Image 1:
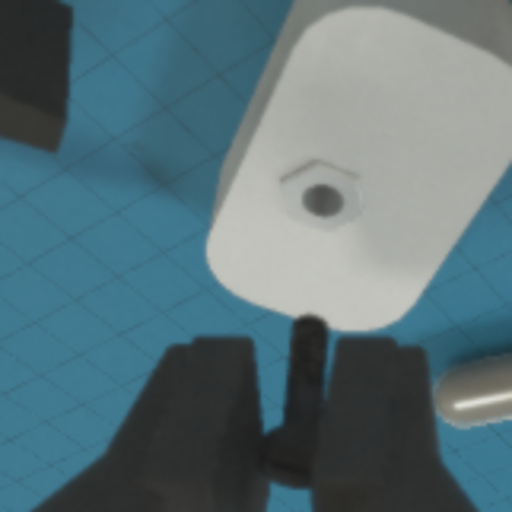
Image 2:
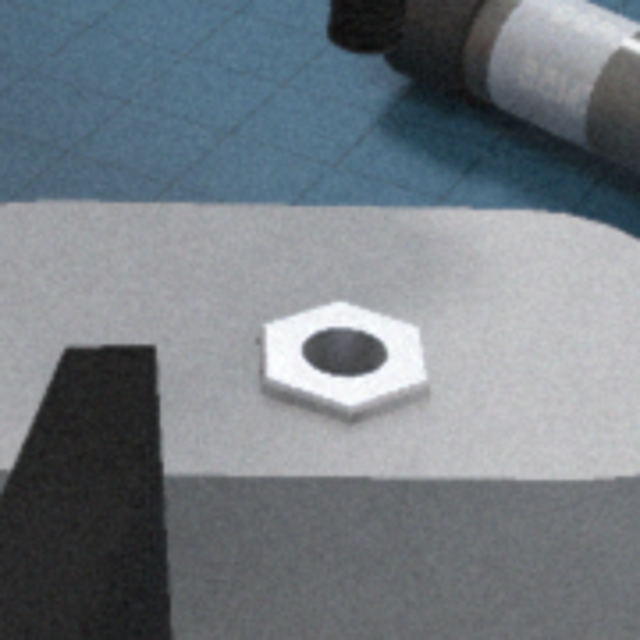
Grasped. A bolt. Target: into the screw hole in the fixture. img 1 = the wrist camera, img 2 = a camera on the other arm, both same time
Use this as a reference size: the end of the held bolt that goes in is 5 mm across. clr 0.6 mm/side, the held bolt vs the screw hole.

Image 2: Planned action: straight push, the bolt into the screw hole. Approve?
Yes. It's lined up and straight, so push it straight in.
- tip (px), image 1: (310, 325)
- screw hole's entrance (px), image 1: (323, 201)
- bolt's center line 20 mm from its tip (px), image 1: (299, 451)
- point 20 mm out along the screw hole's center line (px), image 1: (312, 302)
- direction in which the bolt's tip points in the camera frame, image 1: [-0.02, -0.82, 0.57]
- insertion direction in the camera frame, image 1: [-0.01, -0.80, 0.61]
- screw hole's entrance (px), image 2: (344, 351)
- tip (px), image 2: (364, 38)
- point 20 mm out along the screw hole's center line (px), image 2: (363, 99)
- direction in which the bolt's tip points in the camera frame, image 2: [-0.08, 0.86, 0.50]
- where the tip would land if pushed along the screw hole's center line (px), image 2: (340, 351)
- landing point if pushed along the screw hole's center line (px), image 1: (323, 199)
